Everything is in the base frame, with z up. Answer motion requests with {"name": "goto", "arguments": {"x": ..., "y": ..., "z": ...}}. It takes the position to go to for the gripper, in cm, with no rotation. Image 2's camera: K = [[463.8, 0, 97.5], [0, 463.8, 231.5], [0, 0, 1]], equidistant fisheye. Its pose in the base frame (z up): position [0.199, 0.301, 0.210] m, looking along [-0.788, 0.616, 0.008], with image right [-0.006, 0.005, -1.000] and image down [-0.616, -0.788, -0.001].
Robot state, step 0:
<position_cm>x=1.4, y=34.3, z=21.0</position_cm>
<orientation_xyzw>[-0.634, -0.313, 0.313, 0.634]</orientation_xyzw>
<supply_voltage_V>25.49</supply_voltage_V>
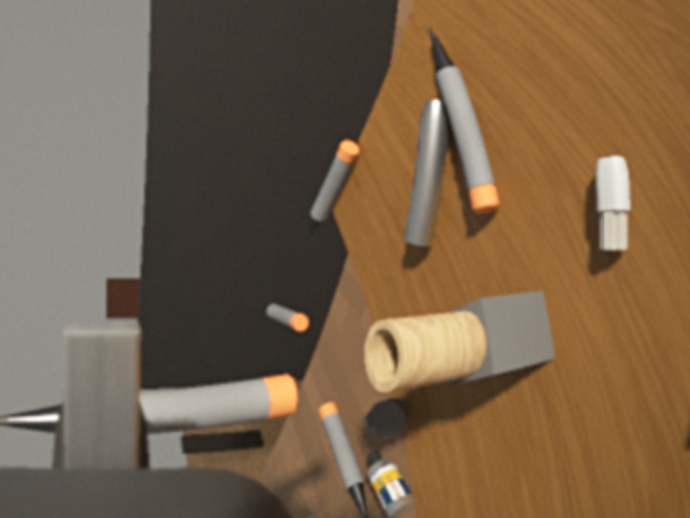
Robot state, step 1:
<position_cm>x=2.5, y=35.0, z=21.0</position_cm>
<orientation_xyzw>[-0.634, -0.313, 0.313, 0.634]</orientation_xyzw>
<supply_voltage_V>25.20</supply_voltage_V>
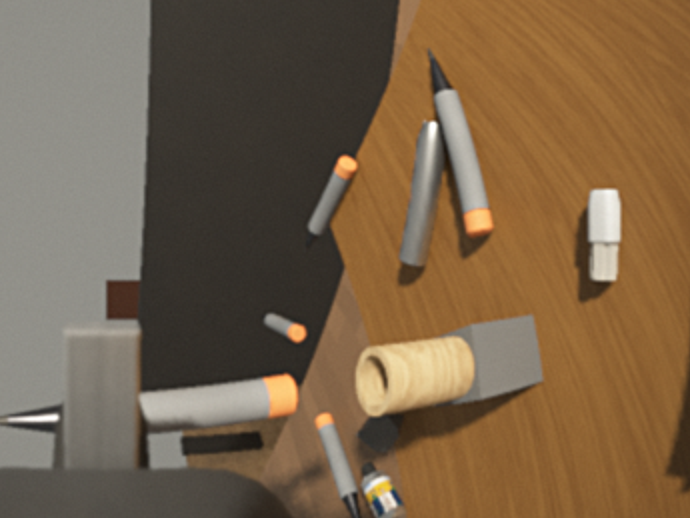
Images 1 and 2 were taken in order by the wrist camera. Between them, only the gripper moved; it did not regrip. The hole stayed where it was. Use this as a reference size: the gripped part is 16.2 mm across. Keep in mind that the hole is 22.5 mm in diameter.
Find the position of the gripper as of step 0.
x=1.4, y=34.3, z=21.0
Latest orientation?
[-0.634, -0.313, 0.313, 0.634]
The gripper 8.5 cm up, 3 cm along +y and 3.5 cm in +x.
{"name": "goto", "arguments": {"x": 6.0, "y": 38.0, "z": 29.5}}
